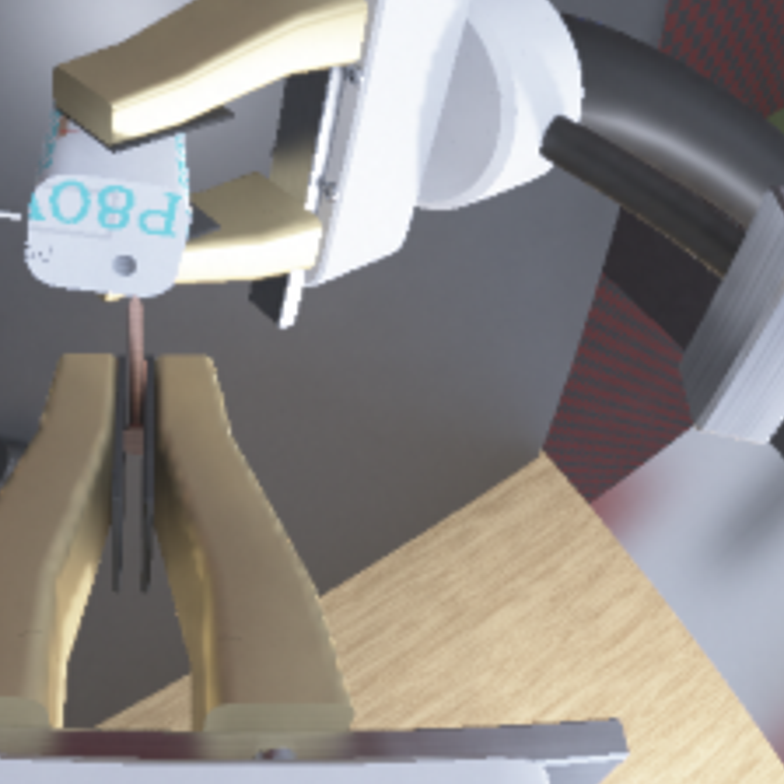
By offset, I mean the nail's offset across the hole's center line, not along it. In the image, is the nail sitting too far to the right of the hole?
Yes
